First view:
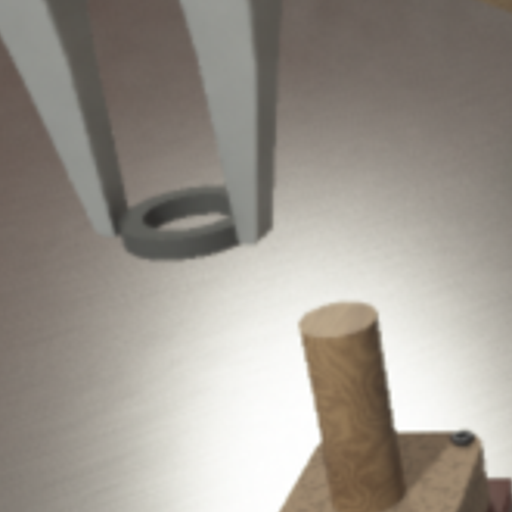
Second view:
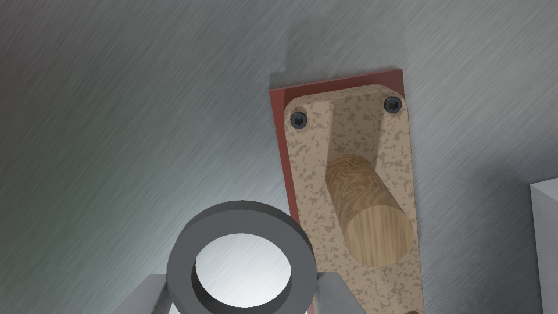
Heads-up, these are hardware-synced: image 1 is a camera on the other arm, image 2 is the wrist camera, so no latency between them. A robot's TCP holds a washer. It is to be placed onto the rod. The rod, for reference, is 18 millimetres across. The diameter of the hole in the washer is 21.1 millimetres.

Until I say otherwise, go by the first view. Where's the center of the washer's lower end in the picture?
[194, 232]
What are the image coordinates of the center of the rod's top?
[338, 318]
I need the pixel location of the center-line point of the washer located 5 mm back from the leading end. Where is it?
[190, 212]
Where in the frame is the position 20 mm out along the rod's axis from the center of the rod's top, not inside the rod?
[324, 238]
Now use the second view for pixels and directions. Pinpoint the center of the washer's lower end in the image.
[243, 266]
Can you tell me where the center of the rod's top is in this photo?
[379, 236]
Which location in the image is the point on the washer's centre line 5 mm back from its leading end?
[242, 278]
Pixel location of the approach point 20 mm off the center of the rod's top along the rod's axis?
[400, 278]
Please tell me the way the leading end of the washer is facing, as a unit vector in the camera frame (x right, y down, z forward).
[-0.01, -0.29, 0.96]
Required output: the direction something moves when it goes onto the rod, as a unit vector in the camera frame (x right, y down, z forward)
[-0.01, -0.29, 0.96]
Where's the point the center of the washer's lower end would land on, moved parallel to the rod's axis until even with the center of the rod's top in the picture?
[248, 229]
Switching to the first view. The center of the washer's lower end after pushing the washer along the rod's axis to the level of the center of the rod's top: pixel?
[210, 304]
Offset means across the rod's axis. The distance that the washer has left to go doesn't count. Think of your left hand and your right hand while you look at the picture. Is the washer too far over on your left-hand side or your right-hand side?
It's too far over on the left-hand side.
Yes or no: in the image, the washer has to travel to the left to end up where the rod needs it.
No
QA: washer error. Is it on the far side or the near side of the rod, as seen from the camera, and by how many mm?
Far side, 20.7 mm
